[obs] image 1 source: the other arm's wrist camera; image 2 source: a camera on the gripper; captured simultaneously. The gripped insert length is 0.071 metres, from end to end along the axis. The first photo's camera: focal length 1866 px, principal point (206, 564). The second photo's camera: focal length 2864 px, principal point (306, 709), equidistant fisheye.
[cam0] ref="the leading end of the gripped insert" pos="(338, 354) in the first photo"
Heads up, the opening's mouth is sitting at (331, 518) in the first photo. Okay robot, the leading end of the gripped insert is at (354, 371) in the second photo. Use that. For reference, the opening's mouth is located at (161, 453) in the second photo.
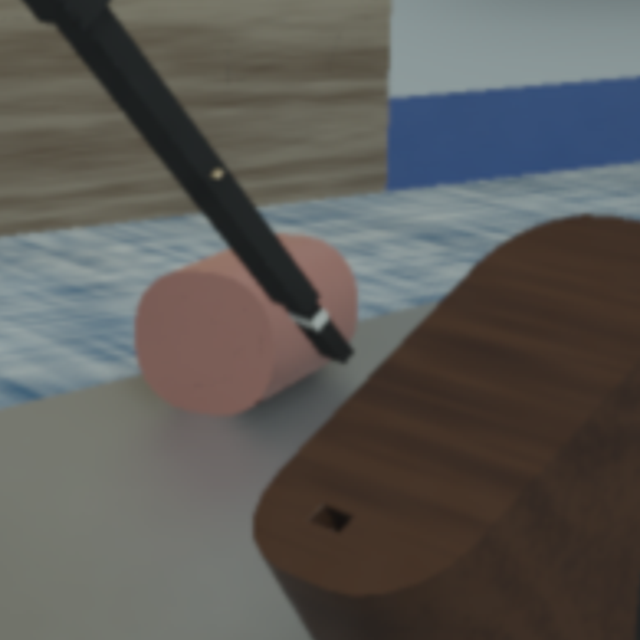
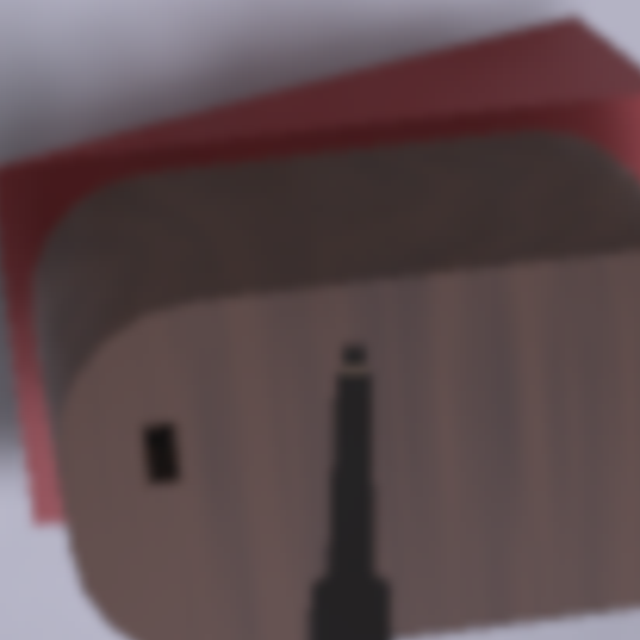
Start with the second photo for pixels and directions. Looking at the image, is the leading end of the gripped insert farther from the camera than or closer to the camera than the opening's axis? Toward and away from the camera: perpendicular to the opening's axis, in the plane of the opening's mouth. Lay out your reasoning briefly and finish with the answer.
The second photo: tip at (354, 371), opening at (161, 453)
The first photo: tip at (338, 354), opening at (331, 518)
Let g be the gap along the axis, d the offset away from the second photo's camera, and s the offset to the right in the second photo
s ≈ 13.9 mm
In the second photo it looks -1.8 mm out along the axis: 0.33 g + 0.94 d - 0.1 s = -1.8
In the first photo it looks 13.2 mm out along the axis: 0.78 g - 0.46 d + 0.42 s = 13.2
Solving: g = 7.6 mm, d = -3.1 mm
=> closer
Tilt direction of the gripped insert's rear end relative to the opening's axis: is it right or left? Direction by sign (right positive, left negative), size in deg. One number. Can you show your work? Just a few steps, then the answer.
Tip at (354, 371)
30 mm back along its center line: (352, 541)
If it were straight, that would be at (436, 532)
The difference has a component of 81.6 px left
At about 18.16 px/mm, that's 81.6 / 18.16 = 4.5 mm
Its rear end leans asin(4.5 / 30) = 9° that way, so its tip points right
=> -9
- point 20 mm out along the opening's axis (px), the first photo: (242, 360)
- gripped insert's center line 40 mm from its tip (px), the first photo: (103, 45)
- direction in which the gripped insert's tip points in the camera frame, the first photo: [0.52, 0.55, 0.65]
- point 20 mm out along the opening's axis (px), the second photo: (190, 558)
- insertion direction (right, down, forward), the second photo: [-0.14, -0.40, 0.90]
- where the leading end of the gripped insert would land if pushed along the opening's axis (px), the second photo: (337, 338)
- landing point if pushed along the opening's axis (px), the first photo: (367, 411)
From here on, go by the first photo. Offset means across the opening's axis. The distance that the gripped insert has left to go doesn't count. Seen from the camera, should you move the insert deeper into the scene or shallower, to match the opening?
Shallower
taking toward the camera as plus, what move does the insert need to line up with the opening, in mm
+11.9 mm
